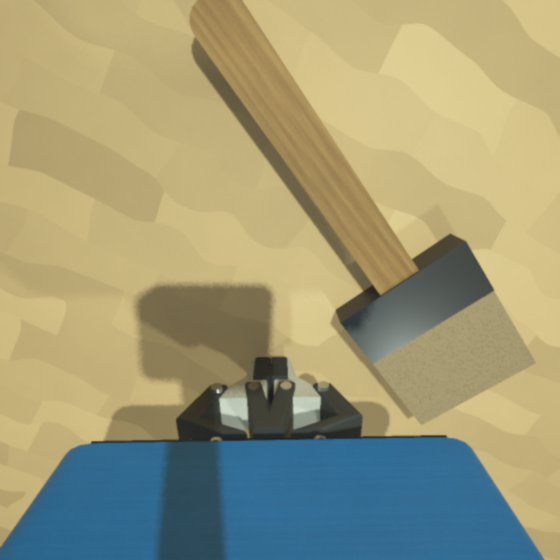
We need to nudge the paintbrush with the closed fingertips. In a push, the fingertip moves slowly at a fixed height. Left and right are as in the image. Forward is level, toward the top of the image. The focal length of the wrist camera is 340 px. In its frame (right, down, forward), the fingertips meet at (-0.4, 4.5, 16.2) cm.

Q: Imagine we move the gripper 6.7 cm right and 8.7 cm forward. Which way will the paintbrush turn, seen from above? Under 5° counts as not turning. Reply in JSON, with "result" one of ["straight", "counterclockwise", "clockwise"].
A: {"result": "clockwise"}

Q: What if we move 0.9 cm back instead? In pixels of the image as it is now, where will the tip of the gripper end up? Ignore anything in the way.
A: (271, 389)
